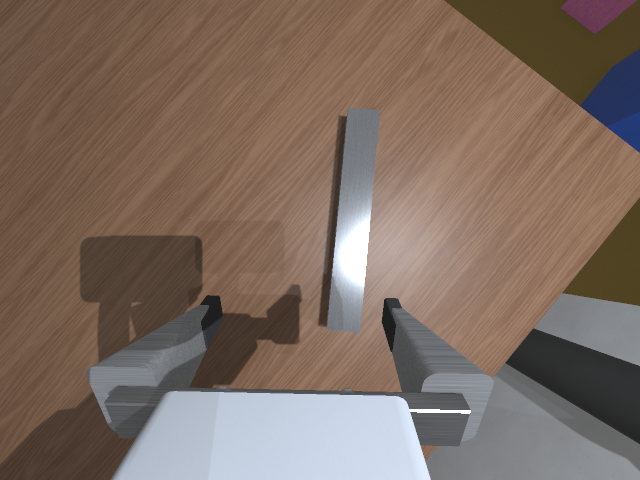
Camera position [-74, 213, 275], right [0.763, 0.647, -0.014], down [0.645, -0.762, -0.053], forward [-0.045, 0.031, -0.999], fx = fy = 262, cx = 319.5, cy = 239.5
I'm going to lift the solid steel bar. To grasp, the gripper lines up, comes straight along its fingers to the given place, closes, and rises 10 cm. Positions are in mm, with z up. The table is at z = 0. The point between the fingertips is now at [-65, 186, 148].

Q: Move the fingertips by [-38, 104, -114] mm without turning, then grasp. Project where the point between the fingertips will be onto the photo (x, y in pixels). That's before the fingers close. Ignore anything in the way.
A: [353, 170]

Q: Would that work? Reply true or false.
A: false

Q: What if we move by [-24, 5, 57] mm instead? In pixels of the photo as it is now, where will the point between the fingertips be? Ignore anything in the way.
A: [228, 282]

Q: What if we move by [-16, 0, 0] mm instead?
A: [277, 287]

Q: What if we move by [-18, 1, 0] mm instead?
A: [275, 283]

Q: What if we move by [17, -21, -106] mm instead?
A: [311, 314]

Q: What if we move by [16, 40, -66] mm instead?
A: [362, 262]

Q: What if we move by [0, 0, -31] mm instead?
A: [306, 298]

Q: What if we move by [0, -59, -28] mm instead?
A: [240, 377]

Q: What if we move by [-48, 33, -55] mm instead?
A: [287, 211]
